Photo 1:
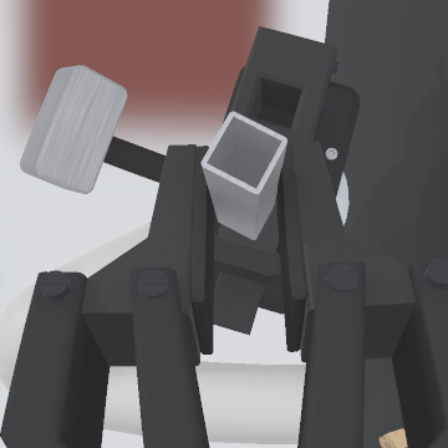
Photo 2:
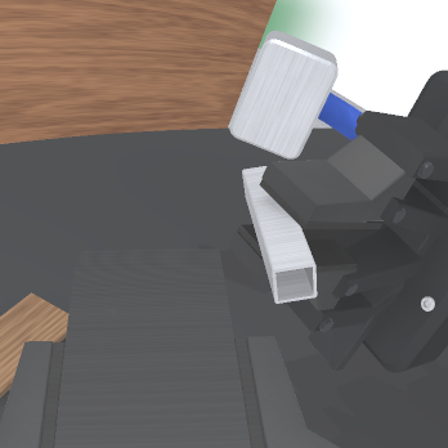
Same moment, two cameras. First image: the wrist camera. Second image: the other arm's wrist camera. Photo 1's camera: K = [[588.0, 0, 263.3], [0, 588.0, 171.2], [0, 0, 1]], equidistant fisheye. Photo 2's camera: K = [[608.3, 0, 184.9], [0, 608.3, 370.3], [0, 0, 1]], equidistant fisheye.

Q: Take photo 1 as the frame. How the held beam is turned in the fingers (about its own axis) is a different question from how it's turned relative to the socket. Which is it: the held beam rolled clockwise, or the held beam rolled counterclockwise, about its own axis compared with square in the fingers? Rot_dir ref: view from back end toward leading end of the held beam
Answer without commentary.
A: Clockwise
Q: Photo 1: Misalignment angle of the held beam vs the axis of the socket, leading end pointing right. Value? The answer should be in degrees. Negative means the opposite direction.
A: -1
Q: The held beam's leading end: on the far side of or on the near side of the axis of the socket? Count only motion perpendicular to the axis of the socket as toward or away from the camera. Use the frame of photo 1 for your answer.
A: Near side
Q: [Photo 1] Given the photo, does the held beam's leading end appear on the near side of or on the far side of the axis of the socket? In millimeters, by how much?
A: Near side, 27.6 mm
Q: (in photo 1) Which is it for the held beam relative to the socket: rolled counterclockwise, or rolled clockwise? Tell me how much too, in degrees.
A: Clockwise, 11 degrees
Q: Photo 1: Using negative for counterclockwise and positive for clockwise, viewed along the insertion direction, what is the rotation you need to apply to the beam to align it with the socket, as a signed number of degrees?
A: -11°
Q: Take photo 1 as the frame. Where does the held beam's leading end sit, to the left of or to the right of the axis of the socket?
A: Left
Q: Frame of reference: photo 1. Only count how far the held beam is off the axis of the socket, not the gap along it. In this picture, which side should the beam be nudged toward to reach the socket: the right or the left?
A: It should be nudged toward the right.
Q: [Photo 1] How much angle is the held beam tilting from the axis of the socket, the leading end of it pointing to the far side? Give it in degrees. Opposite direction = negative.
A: 0
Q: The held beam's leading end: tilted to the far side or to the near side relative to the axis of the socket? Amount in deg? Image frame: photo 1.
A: 0 degrees
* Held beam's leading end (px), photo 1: [246, 212]
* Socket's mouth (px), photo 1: [276, 101]
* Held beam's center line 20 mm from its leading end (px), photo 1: [245, 193]
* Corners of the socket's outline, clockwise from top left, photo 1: [261, 76], [302, 87], [291, 126], [248, 114]
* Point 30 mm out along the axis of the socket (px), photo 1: [279, 45]
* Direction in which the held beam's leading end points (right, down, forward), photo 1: [-0.02, 0.26, 0.97]
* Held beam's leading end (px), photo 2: [295, 284]
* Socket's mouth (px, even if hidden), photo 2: [169, 283]
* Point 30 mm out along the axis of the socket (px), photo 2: [165, 210]
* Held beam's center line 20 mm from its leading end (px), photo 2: [279, 235]
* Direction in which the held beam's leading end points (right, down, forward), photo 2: [0.07, 0.72, -0.69]
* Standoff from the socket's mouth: 0.8 mm
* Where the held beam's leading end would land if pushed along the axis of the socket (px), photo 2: [295, 286]
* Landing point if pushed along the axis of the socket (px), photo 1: [246, 212]
